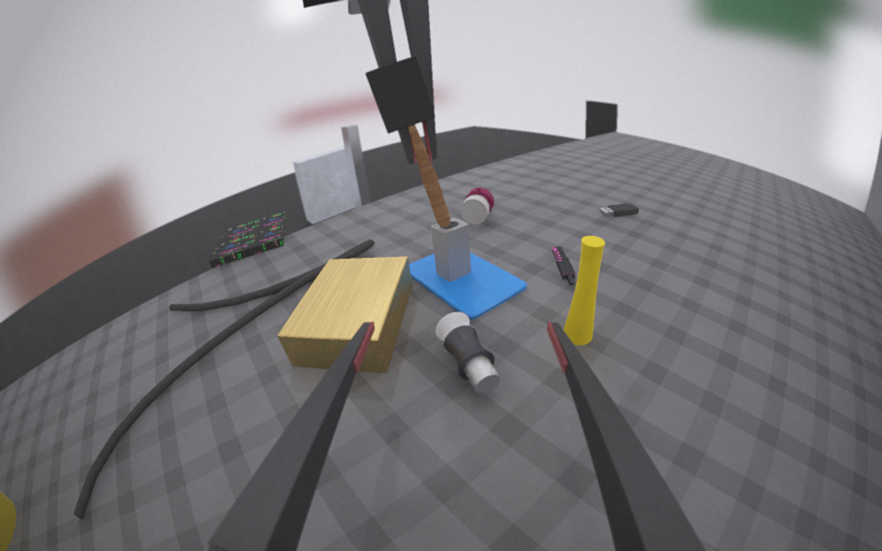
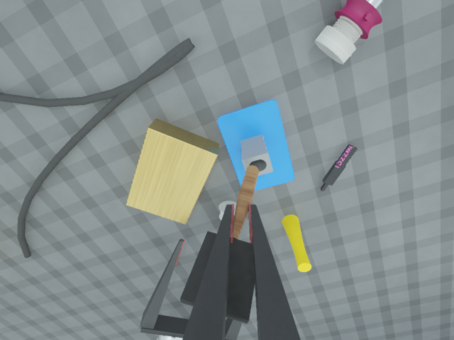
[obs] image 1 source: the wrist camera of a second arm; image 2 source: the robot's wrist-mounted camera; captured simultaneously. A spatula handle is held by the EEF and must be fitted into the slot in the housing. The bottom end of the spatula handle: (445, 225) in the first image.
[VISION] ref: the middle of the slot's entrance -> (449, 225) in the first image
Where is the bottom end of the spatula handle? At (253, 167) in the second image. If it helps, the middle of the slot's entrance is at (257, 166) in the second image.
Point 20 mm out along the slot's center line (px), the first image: (447, 198)
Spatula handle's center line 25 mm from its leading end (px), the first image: (435, 194)
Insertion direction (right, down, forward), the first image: [0.09, 0.84, 0.53]
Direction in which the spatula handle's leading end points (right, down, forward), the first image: [0.28, 0.73, 0.62]
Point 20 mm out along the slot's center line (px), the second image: (260, 179)
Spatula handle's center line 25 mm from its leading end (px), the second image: (248, 186)
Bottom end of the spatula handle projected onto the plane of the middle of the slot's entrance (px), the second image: (253, 167)
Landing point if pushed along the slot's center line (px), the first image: (445, 226)

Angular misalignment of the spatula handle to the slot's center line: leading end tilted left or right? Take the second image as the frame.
Right

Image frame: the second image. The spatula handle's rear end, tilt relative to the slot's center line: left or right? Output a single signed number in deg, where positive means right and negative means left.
-13

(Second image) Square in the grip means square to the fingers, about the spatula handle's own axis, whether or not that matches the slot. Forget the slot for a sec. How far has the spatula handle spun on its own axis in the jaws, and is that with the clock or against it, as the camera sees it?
9 degrees with the clock

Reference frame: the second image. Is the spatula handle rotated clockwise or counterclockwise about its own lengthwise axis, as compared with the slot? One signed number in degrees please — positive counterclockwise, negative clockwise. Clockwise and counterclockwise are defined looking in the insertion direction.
-27

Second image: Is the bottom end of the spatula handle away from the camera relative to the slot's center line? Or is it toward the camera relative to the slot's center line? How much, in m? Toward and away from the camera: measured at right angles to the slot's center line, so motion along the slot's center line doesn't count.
0.000 m
